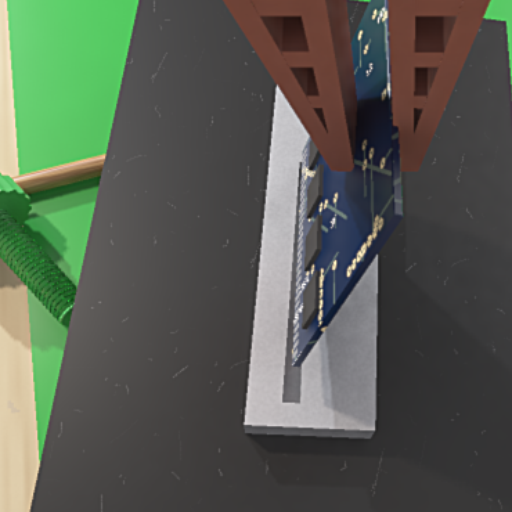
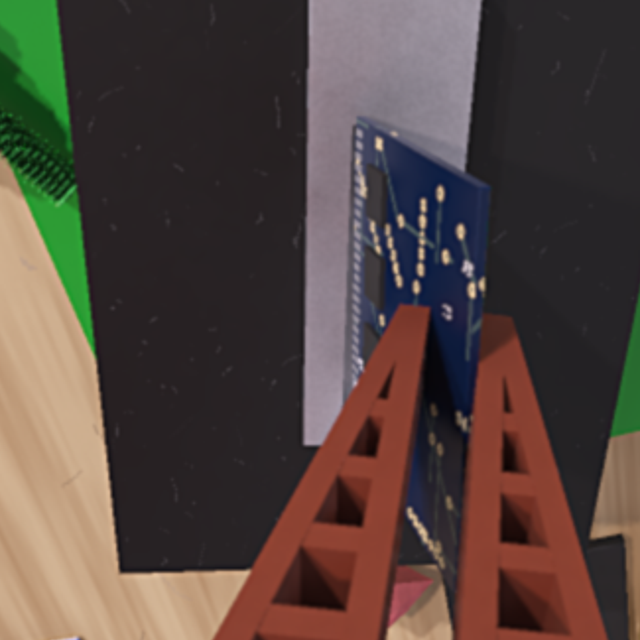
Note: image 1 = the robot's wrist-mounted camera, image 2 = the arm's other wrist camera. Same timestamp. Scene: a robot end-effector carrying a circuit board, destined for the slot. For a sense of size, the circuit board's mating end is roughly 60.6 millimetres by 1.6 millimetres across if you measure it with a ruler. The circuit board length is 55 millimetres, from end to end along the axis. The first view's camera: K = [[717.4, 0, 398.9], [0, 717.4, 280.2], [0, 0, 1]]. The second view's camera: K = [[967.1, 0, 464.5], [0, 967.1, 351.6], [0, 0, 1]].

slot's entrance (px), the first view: [299, 273]
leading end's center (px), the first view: [300, 249]
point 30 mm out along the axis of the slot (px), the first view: [308, 208]
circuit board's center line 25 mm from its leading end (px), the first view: [336, 183]
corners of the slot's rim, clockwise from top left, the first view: [299, 161], [315, 163], [300, 403], [282, 402]
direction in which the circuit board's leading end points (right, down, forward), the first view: [-0.39, 0.51, 0.77]
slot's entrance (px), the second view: [356, 287]
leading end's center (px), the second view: [357, 282]
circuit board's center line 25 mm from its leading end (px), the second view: [400, 330]
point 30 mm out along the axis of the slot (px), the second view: [366, 367]
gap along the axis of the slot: 5 mm
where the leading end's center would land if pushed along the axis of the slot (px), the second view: [356, 270]
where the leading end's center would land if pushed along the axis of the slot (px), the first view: [299, 259]

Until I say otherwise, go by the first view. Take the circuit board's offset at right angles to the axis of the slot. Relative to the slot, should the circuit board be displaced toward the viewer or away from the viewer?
Toward the viewer

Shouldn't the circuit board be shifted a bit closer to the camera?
Yes

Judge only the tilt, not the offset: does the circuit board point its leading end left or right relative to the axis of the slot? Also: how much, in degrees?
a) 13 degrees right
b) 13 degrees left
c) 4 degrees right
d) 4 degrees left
b

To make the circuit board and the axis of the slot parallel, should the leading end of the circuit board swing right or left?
right

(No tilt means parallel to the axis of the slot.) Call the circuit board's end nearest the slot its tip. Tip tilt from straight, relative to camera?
9° toward the camera.

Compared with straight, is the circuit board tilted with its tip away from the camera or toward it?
It's tilted with its tip toward the camera.

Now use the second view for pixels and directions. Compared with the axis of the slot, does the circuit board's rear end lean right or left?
right

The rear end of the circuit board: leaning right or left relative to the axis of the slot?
right
